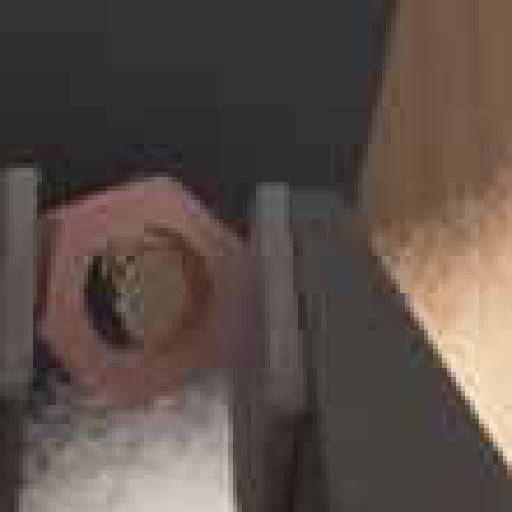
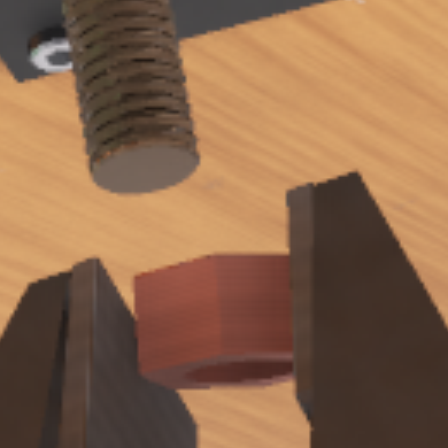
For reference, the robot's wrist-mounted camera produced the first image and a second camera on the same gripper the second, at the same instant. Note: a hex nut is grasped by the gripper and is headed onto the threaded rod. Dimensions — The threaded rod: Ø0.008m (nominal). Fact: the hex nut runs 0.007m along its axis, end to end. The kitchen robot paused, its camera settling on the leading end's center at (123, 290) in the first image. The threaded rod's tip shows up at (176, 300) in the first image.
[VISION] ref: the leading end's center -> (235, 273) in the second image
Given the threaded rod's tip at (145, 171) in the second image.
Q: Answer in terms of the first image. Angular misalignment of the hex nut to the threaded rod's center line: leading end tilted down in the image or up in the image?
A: Down

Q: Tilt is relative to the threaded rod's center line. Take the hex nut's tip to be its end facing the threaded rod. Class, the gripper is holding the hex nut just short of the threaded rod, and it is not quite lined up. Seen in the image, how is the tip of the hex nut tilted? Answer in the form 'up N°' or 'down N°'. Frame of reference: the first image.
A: down 8°

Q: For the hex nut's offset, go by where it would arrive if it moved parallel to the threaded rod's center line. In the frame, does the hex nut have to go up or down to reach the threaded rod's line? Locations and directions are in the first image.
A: It has to go down in the frame.

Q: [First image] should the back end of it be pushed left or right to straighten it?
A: left

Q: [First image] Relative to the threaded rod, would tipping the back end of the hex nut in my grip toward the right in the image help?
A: No

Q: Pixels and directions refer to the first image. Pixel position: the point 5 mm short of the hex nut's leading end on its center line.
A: (142, 292)

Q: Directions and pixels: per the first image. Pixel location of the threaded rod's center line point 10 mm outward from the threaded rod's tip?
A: (192, 327)

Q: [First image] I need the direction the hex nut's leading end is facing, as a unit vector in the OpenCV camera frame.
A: [-0.22, 0.03, 0.97]

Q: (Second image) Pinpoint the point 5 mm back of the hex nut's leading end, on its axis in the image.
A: (242, 345)

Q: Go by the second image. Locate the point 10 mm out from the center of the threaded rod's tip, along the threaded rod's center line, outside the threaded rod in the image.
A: (168, 302)

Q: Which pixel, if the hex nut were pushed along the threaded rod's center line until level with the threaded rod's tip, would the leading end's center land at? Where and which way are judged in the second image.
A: (214, 162)

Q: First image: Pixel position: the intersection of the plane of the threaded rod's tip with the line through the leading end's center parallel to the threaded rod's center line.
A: (114, 268)

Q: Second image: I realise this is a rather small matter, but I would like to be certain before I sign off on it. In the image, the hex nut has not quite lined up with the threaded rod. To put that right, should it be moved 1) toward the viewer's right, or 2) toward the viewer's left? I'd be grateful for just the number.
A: 2

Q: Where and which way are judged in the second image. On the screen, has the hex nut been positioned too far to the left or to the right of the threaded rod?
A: It has been positioned too far to the right.
